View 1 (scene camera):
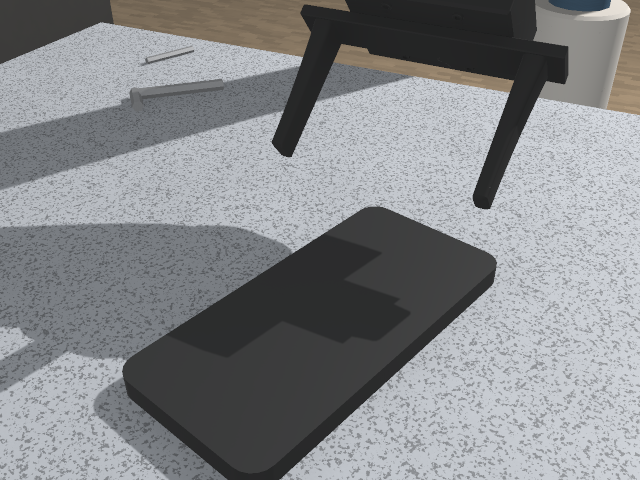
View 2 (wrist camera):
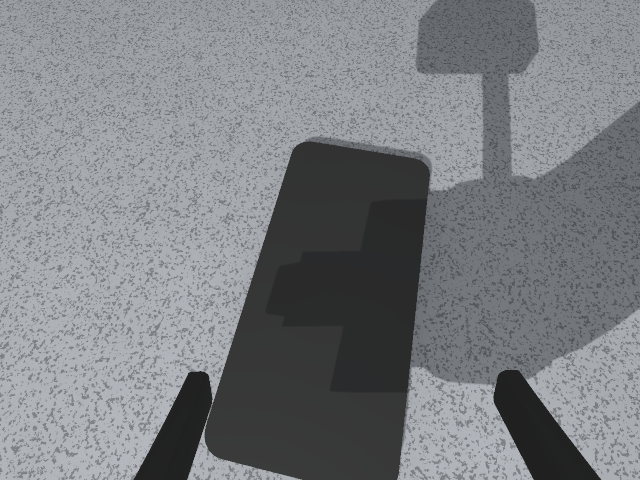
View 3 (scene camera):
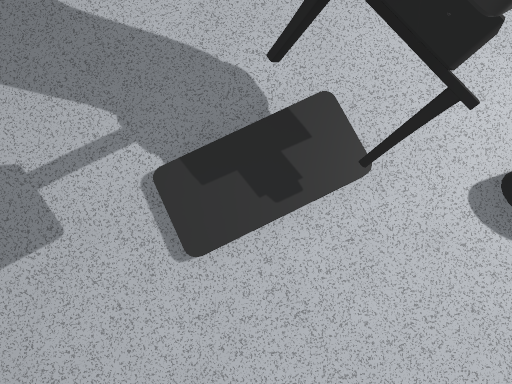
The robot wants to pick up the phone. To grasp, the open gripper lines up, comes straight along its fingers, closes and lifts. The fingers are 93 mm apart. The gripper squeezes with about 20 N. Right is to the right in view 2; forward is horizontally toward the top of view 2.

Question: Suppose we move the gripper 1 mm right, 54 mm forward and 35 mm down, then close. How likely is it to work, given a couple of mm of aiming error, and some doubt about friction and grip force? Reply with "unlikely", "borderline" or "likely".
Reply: unlikely

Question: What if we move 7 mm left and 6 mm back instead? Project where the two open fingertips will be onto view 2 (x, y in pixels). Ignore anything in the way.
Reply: (186, 405) and (477, 404)
